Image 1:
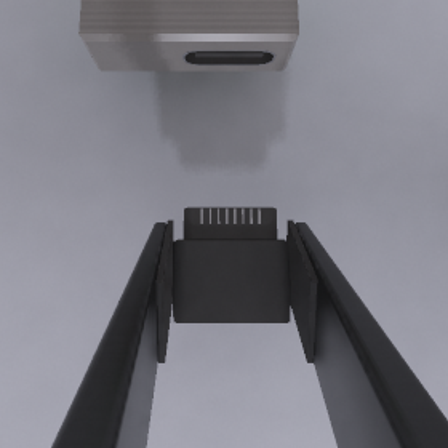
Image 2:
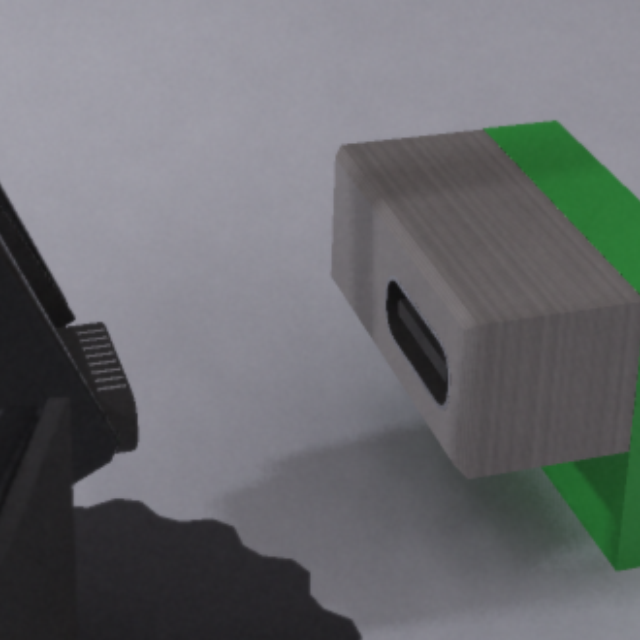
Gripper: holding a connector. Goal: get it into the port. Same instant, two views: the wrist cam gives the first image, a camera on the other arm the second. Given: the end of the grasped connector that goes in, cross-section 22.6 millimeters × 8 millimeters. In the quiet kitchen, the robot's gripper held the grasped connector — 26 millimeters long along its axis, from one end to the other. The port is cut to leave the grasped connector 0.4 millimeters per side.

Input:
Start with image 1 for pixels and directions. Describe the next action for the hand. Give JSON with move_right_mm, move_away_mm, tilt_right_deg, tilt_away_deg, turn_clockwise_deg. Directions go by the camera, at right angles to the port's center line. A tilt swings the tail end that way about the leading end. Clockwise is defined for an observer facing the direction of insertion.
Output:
{"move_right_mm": 0.2, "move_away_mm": -0.2, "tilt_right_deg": 0, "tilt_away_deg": 0, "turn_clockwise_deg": 0}
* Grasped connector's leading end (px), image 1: (229, 208)
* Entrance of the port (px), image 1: (229, 58)
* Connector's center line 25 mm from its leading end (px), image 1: (231, 317)
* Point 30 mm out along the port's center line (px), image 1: (230, 169)
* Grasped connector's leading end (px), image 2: (119, 384)
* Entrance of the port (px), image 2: (416, 340)
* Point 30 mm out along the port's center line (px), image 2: (195, 372)
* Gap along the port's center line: 39.8 mm
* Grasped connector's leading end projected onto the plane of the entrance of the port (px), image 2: (415, 340)
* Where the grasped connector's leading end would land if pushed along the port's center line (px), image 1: (228, 58)
